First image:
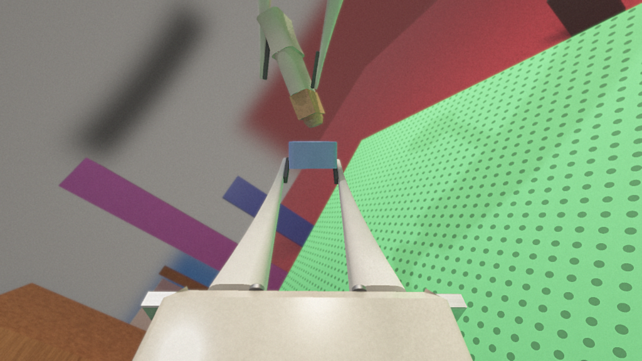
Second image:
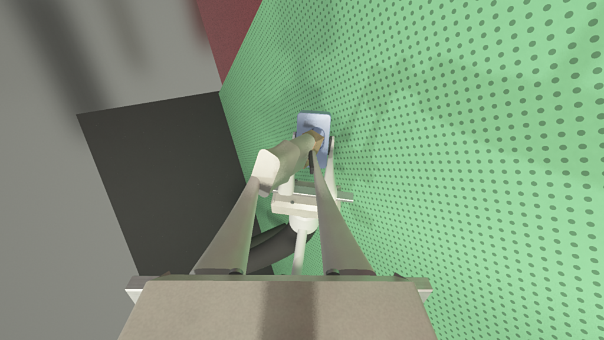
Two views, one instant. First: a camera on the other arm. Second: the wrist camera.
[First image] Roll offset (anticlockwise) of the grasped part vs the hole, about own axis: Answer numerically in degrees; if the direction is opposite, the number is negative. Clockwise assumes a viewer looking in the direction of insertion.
-21
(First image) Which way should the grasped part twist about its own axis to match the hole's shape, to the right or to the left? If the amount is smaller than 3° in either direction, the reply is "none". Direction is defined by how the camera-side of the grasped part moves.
Right
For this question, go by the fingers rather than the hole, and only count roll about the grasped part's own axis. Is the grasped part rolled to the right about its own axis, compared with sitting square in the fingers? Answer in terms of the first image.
No
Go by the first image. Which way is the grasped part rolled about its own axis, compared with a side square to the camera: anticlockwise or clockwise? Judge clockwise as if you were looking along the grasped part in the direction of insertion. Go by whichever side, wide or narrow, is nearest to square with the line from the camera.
Clockwise
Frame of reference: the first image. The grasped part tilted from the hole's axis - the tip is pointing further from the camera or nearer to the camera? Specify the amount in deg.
Further, 3°
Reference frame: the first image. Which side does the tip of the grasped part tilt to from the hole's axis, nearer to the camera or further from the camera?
Further
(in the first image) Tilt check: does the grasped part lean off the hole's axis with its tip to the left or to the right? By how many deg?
Right, 21°
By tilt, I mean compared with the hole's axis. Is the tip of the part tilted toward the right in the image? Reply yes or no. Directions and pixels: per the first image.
yes
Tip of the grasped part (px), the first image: [316, 125]
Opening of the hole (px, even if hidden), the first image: [315, 144]
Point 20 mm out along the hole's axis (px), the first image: [315, 114]
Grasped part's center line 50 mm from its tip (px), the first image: [288, 53]
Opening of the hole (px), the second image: [316, 139]
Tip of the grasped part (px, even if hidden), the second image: [315, 144]
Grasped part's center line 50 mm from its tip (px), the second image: [283, 162]
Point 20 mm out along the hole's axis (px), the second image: [314, 145]
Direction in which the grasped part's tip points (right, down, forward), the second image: [0.47, -0.33, 0.82]
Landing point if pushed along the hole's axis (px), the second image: [316, 140]
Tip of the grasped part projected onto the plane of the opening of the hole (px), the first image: [316, 144]
